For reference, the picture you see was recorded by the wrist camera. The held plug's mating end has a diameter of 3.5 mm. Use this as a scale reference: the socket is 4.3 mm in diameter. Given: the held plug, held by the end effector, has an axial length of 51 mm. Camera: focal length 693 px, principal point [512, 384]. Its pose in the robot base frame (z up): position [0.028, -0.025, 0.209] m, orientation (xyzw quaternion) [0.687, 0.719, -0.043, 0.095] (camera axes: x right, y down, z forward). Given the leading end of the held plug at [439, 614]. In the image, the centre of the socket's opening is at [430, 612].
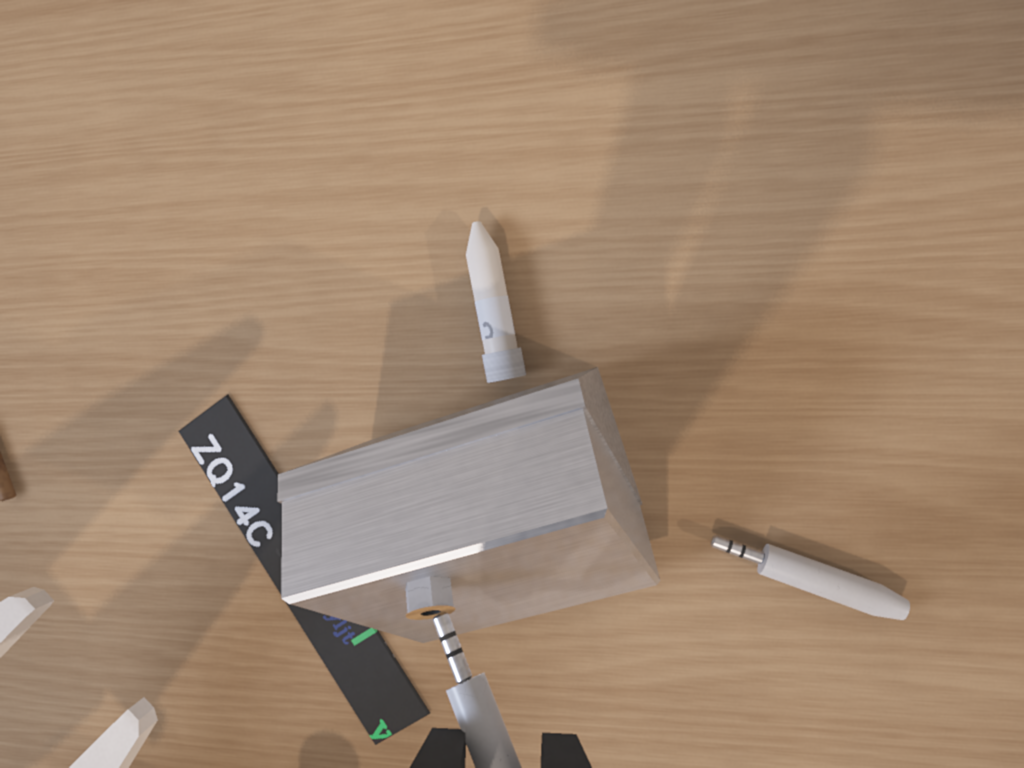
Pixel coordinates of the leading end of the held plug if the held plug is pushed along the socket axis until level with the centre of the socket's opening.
[439, 611]

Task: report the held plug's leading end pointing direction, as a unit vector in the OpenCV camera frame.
[-0.40, -0.86, 0.31]

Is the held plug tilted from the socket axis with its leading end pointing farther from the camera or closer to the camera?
Closer

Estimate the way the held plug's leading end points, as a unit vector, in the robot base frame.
[-0.82, -0.50, -0.29]

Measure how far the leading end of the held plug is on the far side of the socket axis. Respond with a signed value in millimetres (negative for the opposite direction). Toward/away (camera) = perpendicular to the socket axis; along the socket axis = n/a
0

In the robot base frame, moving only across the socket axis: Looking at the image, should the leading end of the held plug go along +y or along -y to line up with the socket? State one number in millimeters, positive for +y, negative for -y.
-2

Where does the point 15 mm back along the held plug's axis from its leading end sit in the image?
[467, 686]

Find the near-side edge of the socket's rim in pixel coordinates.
[430, 610]

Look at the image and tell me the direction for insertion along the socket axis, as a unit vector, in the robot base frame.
[-0.80, -0.30, -0.53]

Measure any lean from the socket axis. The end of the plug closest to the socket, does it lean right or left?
It leans left.

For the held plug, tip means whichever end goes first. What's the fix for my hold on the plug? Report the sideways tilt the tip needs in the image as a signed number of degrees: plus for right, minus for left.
15°
